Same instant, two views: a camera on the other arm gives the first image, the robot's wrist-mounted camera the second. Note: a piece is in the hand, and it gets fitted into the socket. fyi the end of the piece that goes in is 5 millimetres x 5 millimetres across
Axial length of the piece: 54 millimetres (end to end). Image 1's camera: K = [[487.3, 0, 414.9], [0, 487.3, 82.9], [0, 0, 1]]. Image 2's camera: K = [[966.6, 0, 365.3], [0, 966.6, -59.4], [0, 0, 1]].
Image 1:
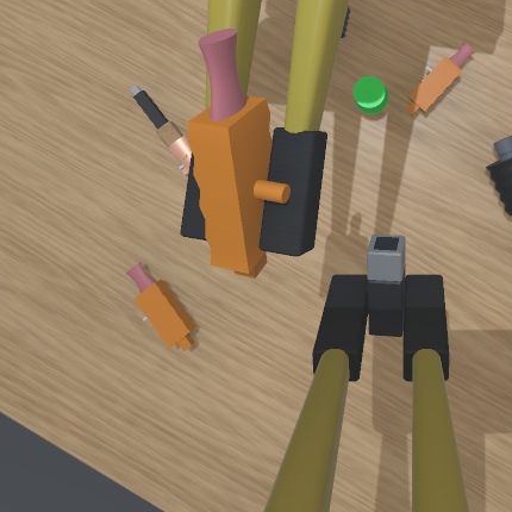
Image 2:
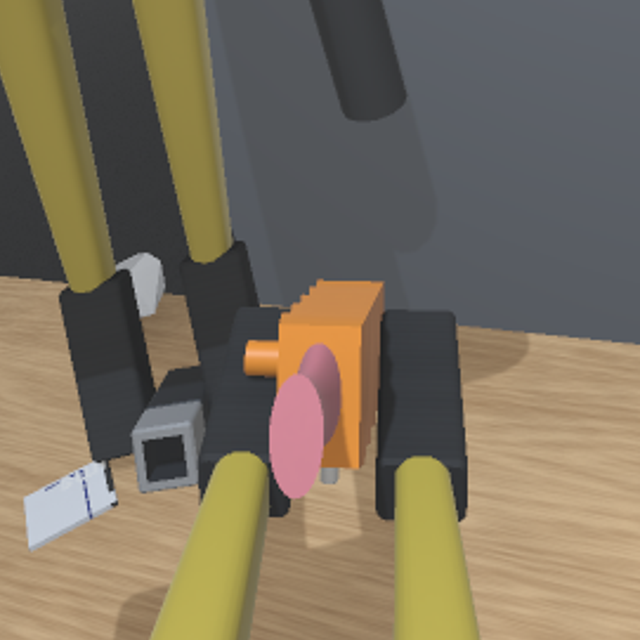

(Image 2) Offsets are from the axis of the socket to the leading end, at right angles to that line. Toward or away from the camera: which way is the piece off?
Toward the camera
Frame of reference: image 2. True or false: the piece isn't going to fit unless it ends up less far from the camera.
False
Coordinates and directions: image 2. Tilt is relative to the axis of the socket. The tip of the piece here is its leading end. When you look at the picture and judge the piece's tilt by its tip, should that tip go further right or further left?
The tip should go further left.
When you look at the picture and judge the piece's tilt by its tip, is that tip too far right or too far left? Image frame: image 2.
The tip is too far right.
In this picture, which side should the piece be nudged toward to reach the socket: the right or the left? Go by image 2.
It should be nudged toward the left.
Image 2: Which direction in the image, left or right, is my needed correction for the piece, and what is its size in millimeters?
Left, 19 mm
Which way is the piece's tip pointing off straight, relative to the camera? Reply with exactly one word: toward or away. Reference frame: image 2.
away
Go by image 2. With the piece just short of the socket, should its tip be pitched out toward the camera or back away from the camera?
Out toward the camera
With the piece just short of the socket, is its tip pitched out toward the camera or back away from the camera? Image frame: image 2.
Back away from the camera
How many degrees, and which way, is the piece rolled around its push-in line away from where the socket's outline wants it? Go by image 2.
9.4° clockwise.
